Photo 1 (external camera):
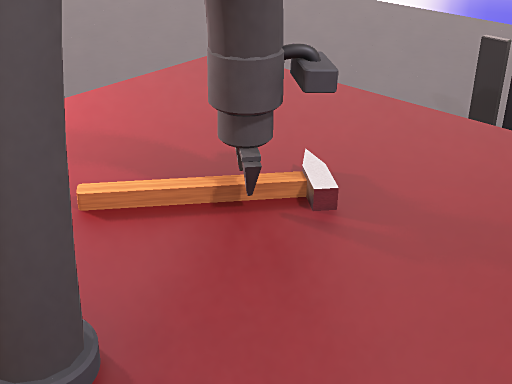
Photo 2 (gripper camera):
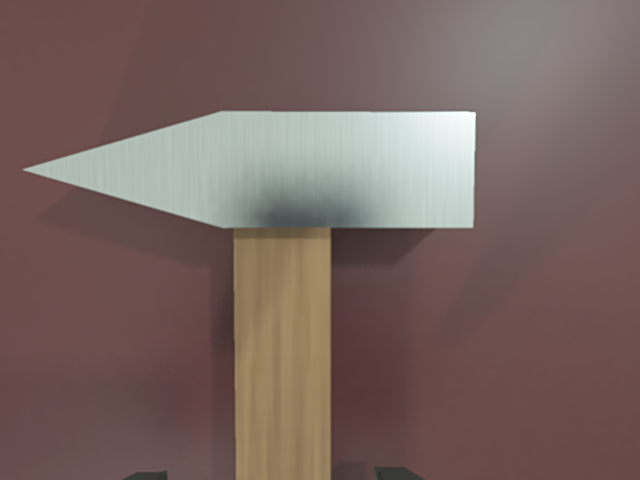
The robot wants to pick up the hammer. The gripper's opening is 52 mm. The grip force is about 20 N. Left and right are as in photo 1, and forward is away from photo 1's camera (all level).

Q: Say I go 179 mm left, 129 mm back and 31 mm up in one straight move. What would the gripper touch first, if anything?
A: Nothing
